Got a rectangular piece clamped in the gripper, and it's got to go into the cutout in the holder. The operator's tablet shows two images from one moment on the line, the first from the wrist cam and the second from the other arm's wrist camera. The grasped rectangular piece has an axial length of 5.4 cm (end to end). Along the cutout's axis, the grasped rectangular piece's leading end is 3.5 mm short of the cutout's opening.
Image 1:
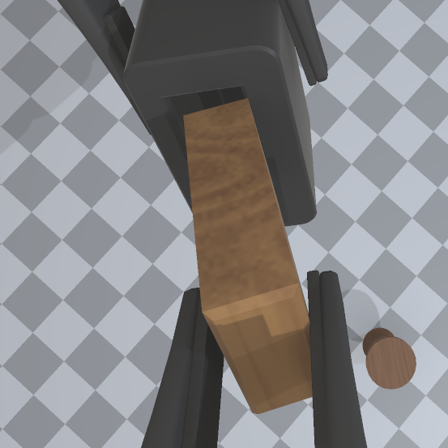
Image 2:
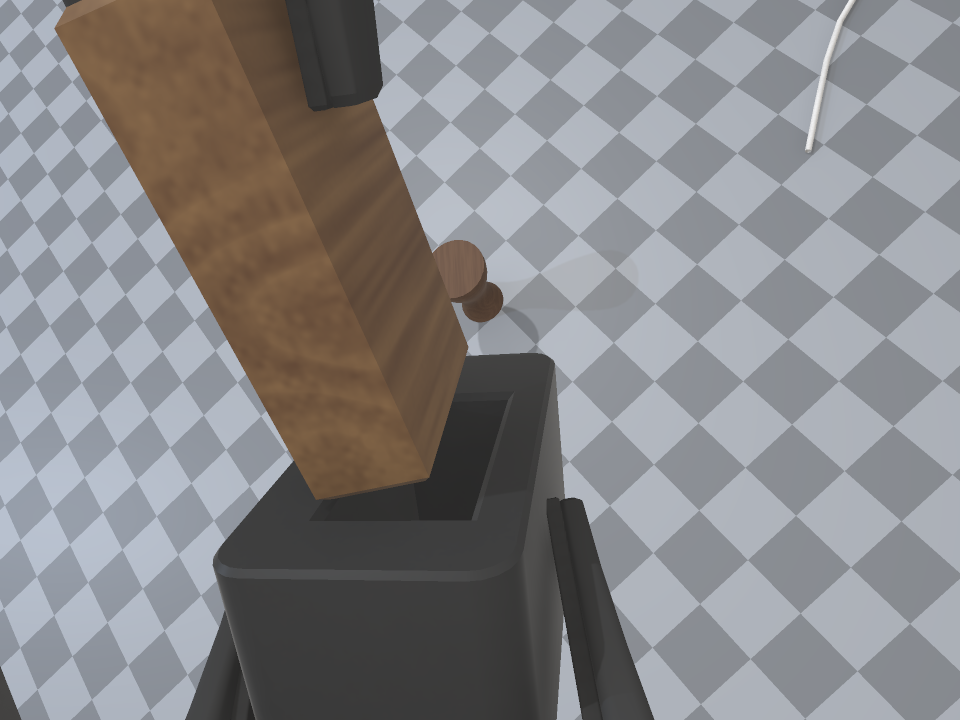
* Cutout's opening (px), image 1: x=222, y=147
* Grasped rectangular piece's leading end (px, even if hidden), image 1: x=233, y=157
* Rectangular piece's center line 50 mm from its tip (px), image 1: x=270, y=340
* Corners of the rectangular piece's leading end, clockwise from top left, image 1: x=190, y=115, x=243, y=101, x=270, y=194, x=224, y=207
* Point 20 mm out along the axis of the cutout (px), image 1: x=217, y=216
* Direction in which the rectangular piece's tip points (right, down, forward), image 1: [-0.24, -0.60, 0.77]
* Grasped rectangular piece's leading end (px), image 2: x=405, y=421
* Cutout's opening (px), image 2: x=428, y=445
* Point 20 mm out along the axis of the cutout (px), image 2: x=406, y=299
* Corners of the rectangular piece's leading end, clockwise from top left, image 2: x=390, y=377, x=462, y=359, x=425, y=480, x=332, y=499
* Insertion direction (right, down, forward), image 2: [0.11, 0.94, 0.33]
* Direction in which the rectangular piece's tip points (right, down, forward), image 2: [0.32, 0.85, 0.42]
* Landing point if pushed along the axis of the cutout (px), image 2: x=408, y=444
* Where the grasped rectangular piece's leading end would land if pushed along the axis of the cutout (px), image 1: x=233, y=146
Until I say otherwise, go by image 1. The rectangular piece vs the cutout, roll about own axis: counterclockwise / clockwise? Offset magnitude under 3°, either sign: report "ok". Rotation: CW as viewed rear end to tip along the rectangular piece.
ok
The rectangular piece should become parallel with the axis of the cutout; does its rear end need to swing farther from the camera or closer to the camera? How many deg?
Farther, 12°
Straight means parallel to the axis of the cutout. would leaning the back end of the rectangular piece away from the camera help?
yes
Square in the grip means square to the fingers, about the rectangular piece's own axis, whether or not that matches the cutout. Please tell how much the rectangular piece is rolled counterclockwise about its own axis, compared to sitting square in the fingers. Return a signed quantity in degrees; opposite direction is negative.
1
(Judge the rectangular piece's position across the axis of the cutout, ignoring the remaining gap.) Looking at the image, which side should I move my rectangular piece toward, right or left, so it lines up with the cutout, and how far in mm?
Left, 2.8 mm
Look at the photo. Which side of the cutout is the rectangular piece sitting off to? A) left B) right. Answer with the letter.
B
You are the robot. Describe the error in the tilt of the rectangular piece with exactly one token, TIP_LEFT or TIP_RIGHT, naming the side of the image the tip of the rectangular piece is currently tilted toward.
TIP_LEFT
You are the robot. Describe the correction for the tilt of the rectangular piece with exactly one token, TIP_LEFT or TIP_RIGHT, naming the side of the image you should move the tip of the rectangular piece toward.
TIP_RIGHT
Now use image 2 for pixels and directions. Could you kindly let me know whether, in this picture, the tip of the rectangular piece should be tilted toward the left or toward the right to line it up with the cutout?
The tip should be tilted toward the left.
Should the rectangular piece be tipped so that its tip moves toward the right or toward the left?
Its tip should move toward the left.
